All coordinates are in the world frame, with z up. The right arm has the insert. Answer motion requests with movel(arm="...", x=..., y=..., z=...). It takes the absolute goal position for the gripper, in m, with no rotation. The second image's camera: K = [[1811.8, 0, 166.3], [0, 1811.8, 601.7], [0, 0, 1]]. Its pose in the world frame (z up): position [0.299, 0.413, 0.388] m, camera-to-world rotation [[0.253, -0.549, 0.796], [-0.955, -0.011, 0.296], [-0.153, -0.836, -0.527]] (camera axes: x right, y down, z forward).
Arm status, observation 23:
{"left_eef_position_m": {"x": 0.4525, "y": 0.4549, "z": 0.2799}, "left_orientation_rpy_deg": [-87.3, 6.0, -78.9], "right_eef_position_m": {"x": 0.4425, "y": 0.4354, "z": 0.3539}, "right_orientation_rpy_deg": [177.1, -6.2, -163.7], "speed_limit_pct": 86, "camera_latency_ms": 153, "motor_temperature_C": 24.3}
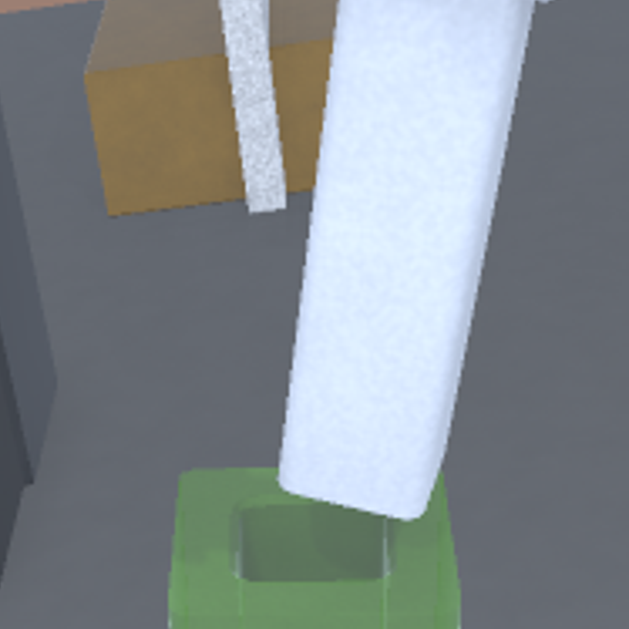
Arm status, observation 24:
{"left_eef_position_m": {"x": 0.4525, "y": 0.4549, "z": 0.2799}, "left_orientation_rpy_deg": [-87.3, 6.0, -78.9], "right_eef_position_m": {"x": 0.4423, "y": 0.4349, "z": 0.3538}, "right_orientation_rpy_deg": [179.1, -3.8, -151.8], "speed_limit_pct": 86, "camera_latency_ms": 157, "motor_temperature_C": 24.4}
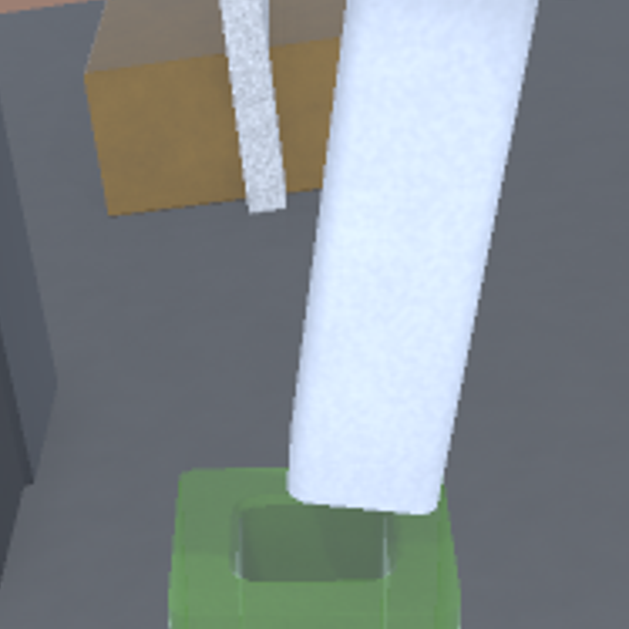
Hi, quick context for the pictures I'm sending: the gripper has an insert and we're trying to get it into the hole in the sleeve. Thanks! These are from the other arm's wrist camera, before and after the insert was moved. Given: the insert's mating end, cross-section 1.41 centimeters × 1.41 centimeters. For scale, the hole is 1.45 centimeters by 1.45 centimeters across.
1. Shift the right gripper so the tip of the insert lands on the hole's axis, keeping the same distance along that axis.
movel(arm="right", x=0.4405, y=0.4395, z=0.3543)
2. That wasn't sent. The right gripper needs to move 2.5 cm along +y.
movel(arm="right", x=0.4423, y=0.4599, z=0.3538)
